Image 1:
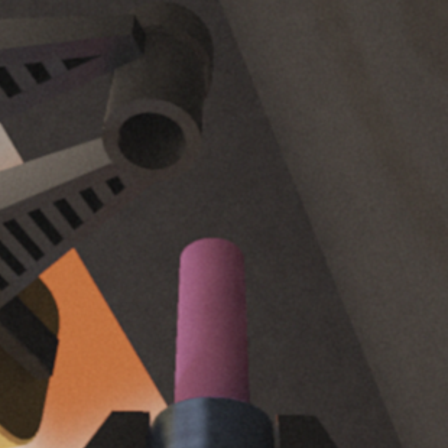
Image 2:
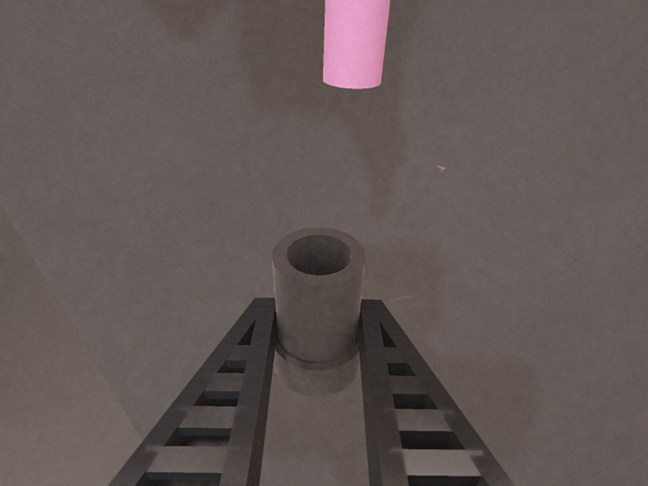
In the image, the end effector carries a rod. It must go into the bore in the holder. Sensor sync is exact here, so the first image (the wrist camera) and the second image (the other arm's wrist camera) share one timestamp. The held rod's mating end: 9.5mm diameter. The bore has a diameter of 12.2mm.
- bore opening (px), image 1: [151, 142]
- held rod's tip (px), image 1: [212, 261]
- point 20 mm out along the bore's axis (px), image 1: [141, 220]
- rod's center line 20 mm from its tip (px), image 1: [212, 372]
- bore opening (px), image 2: [319, 253]
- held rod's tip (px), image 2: [351, 81]
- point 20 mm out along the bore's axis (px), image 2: [321, 152]
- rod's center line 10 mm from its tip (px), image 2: [356, 10]
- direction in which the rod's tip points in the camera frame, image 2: [-0.03, 0.81, 0.58]
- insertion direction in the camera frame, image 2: [-0.02, 0.80, 0.60]
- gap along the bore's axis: 28.2 mm
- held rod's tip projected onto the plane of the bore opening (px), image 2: [342, 223]
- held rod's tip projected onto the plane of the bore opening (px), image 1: [215, 144]
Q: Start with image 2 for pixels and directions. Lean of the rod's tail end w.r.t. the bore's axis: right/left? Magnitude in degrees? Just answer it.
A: 1° right
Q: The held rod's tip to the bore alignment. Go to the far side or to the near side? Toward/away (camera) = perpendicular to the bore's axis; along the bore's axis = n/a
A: near side
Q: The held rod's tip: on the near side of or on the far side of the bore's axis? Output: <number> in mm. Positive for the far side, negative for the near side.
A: 10.4
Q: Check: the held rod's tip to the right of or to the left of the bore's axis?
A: right
